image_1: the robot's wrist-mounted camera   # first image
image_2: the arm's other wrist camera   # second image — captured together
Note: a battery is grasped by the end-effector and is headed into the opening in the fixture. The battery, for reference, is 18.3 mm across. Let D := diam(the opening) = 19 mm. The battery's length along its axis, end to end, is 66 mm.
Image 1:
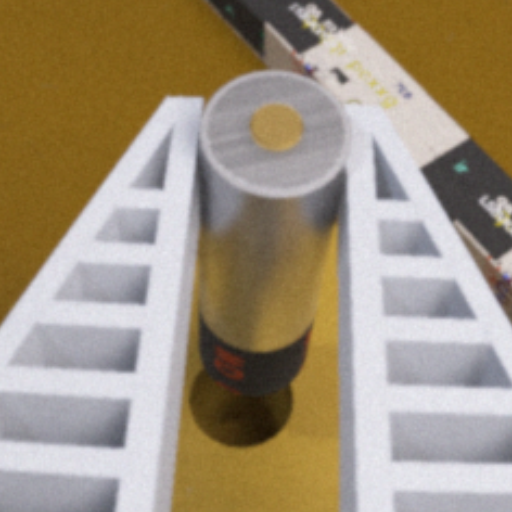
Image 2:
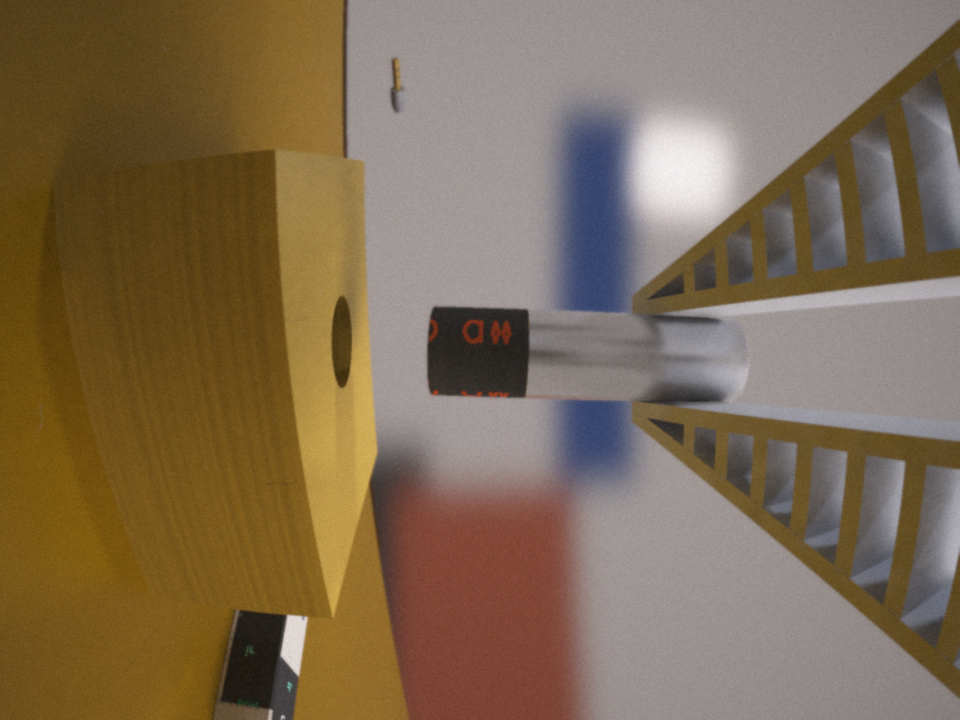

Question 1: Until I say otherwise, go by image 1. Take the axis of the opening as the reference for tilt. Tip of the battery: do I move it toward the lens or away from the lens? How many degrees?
Toward the lens, 3.0°
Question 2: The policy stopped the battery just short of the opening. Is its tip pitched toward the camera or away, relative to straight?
Its tip is pitched away from the camera.
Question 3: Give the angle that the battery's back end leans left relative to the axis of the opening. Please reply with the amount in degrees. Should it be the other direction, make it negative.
-1.8
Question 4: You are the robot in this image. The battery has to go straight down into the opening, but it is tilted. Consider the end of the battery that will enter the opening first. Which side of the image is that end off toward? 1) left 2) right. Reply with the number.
1
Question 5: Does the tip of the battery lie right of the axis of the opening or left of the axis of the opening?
Right
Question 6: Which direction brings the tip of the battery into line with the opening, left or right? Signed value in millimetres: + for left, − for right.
2
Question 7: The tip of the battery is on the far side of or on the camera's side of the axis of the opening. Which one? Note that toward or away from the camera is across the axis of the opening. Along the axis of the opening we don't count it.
Far side
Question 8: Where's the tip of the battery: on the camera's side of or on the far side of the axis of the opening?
Far side
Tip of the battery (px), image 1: (252, 346)
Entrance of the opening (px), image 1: (241, 399)
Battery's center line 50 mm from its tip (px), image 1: (269, 194)
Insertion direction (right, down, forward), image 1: [-0.02, 0.53, 0.85]
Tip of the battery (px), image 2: (431, 350)
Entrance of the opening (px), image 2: (342, 341)
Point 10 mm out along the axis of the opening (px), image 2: (390, 341)
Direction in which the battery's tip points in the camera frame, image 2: [-1.00, -0.03, 0.00]
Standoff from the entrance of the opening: 18 mm
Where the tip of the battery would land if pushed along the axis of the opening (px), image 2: (344, 350)
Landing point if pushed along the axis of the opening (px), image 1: (251, 391)
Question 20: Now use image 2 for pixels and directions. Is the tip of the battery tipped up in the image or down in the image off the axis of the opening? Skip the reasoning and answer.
Up
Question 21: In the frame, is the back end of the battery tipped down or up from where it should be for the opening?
down
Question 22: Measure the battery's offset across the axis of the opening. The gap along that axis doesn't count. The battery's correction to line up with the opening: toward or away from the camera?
Toward
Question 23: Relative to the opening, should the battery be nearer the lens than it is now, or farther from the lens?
Nearer
